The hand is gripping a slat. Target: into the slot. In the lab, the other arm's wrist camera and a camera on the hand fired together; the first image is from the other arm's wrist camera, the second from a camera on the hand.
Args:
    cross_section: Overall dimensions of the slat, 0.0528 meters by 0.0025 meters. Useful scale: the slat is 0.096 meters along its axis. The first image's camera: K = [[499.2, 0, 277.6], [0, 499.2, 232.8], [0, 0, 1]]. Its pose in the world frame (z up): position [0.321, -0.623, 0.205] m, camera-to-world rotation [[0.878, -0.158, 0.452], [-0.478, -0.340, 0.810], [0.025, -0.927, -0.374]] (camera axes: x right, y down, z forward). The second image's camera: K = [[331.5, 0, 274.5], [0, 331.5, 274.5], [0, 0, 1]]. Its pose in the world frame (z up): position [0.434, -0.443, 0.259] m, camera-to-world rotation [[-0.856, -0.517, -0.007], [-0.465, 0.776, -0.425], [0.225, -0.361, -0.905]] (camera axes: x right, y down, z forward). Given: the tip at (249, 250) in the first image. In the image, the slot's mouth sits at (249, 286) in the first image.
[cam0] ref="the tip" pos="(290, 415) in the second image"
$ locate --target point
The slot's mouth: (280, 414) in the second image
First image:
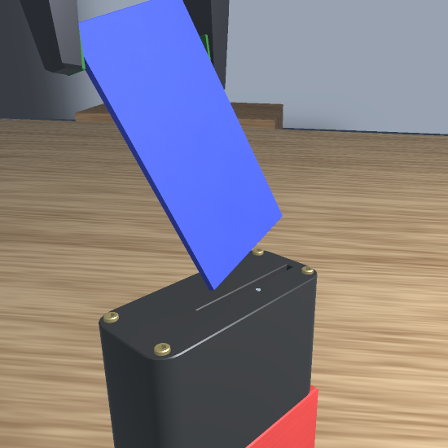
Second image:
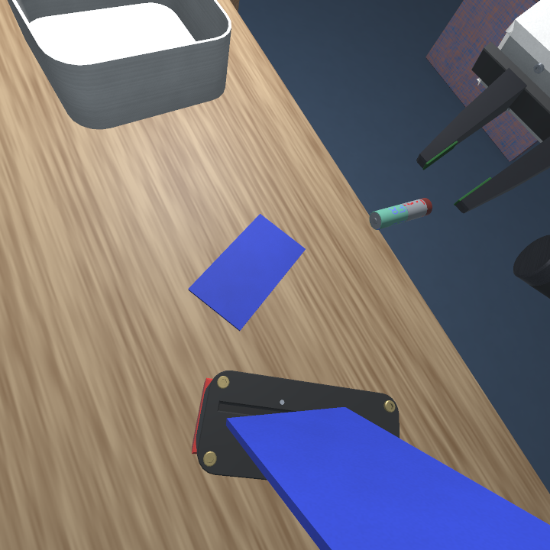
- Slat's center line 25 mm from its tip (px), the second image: (328, 445)
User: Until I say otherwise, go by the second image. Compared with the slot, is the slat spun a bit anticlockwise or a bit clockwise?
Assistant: anticlockwise
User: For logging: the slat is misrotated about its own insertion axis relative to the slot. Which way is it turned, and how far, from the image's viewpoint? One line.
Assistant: counterclockwise 9 degrees
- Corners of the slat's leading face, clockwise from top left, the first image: (278, 216), (282, 216), (214, 290), (209, 290)
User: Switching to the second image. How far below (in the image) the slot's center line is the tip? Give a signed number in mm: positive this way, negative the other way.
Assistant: 0.0
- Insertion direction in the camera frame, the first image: [-0.03, 0.93, 0.37]
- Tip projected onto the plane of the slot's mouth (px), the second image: (280, 414)
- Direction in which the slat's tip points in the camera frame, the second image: [-0.45, -0.01, 0.89]
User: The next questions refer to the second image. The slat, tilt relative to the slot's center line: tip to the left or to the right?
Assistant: Left
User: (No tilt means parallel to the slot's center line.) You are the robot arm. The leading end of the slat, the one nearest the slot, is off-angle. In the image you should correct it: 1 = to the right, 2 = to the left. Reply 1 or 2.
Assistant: 1
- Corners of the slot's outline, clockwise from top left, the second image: (219, 401), (338, 417), (338, 426), (218, 410)
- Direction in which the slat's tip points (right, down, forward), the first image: [0.40, 0.84, 0.37]
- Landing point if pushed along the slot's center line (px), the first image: (249, 286)
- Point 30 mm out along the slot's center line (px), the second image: (301, 416)
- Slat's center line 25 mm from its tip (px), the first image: (221, 195)
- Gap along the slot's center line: 16.2 mm
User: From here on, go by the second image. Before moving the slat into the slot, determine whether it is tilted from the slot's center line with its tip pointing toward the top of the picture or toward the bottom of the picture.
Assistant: Up
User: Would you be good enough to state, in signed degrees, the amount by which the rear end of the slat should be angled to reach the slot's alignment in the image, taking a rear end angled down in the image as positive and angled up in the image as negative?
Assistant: -20°
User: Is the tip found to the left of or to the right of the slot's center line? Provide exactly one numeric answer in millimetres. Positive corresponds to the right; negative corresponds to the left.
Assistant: 0.0
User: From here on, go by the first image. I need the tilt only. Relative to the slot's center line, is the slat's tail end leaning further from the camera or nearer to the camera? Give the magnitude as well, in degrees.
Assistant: 0 deg
